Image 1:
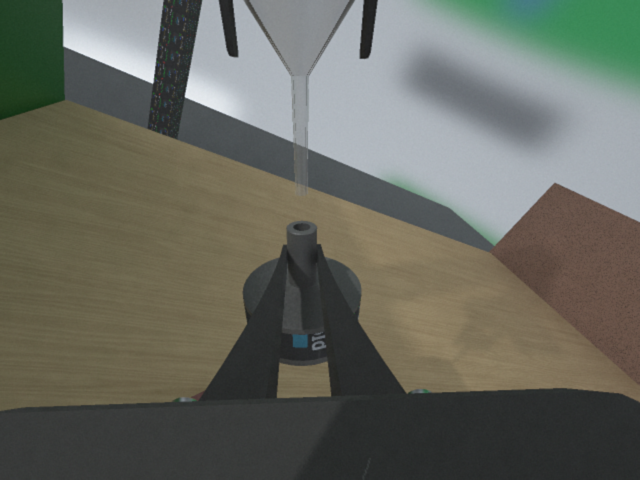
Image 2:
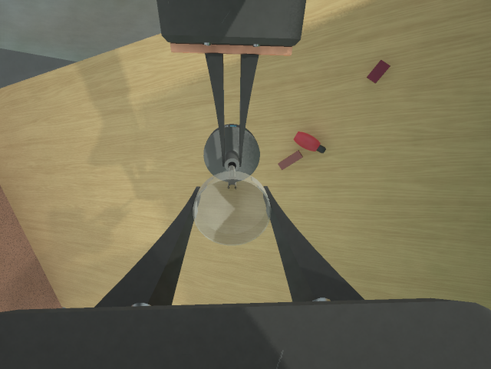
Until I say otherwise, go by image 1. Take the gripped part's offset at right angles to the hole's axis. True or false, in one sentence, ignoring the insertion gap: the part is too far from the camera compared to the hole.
False, it is not too far from the camera.
